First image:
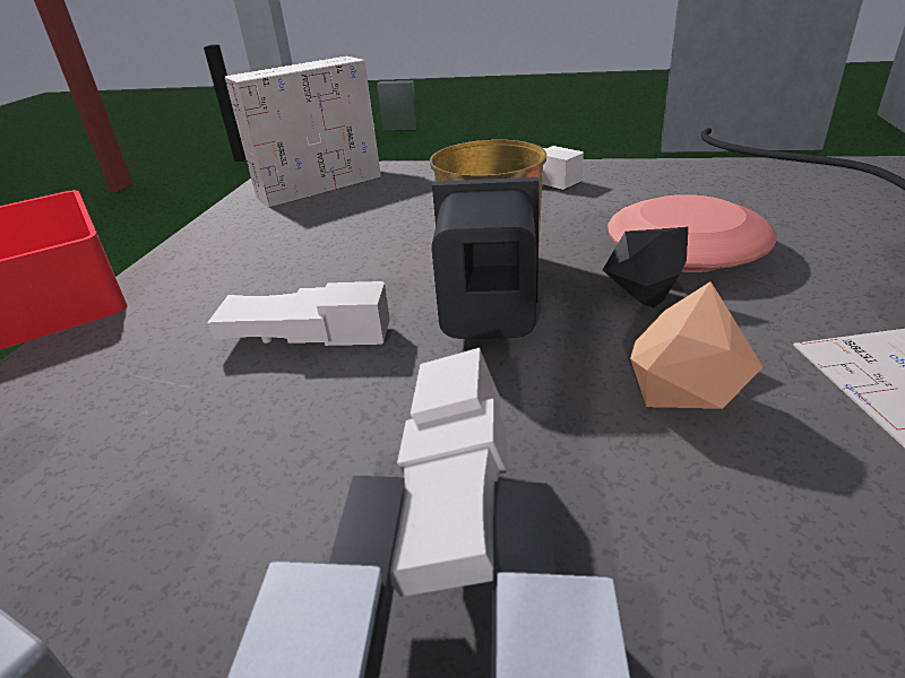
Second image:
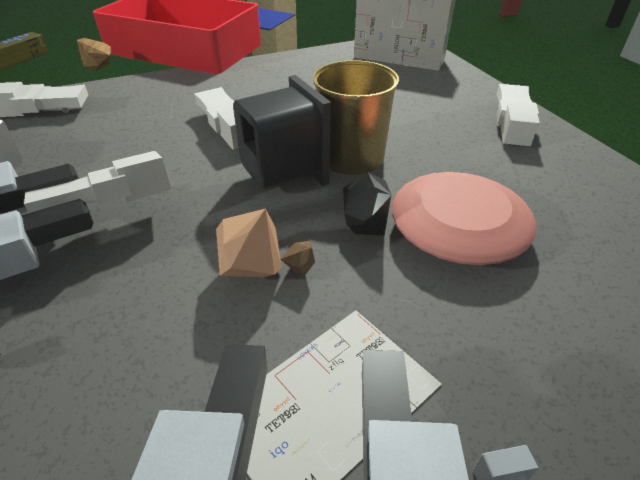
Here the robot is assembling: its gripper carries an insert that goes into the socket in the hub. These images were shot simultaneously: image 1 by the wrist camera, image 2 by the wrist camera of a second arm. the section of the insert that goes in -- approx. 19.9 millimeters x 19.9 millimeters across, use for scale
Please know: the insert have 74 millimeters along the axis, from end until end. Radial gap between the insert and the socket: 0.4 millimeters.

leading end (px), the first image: (460, 378)
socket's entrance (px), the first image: (491, 268)
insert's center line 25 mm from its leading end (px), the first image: (455, 430)
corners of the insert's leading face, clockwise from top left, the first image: (422, 363), (478, 348), (497, 394), (444, 407)
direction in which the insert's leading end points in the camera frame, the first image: [0.07, -0.54, 0.84]
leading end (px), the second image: (163, 169)
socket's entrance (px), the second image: (248, 136)
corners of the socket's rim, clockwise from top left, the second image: (239, 113), (253, 128), (256, 158), (243, 143)
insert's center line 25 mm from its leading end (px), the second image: (120, 181)
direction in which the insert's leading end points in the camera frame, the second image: [0.87, -0.32, 0.38]
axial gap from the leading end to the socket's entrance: 5.25 cm
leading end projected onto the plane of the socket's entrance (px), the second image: (244, 147)
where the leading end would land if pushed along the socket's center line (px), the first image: (468, 298)
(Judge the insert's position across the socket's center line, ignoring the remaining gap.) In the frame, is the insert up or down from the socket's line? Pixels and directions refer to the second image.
It's down from the line in the frame.
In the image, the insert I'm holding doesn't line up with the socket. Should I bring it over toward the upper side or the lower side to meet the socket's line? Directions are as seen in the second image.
upper
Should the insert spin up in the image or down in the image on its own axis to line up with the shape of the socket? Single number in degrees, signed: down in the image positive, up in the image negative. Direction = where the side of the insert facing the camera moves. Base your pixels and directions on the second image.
16.8
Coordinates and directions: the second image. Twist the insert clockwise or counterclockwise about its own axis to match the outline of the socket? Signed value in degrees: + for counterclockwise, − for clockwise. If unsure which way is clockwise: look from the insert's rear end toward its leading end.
-16.8
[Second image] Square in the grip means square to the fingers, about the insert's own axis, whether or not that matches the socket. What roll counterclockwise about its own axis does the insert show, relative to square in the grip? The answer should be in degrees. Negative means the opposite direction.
19.9
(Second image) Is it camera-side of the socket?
No.
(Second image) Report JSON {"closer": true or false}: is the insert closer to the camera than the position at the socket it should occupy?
{"closer": false}
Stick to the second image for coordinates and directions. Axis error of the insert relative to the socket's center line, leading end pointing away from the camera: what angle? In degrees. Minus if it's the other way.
0.6
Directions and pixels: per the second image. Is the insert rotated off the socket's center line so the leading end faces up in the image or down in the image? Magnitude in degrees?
down, 1.1°
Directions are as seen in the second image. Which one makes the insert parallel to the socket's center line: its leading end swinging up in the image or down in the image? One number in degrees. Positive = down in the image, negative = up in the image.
-1.1
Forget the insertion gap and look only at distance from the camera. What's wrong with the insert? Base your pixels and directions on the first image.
Too far from the camera.
